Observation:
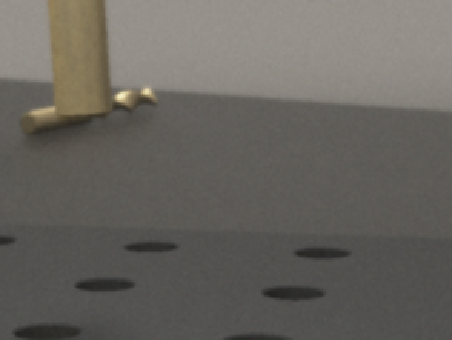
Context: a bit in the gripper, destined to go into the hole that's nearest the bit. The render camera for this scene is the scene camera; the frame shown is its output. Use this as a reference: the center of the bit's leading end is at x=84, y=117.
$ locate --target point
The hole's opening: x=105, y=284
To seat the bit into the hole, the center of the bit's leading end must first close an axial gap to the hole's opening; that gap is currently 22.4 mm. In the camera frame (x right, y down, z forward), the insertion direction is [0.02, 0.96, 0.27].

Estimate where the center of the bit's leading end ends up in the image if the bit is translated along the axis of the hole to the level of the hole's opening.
x=88, y=296

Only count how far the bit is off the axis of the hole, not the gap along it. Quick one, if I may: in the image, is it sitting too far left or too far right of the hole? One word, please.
left

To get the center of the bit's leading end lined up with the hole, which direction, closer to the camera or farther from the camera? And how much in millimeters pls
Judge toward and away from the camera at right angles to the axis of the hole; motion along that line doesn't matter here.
farther, 6.7 mm

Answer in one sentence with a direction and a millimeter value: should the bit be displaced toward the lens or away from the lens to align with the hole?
It should be displaced 6.7 mm away from the lens.

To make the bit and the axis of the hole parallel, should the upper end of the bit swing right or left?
right

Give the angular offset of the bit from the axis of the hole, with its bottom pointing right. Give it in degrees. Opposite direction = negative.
3

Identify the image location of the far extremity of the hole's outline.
x=104, y=277

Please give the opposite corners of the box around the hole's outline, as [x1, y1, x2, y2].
[75, 277, 134, 291]

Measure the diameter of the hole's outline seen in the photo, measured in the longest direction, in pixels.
59 px

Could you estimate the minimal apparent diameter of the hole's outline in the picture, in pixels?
13 px
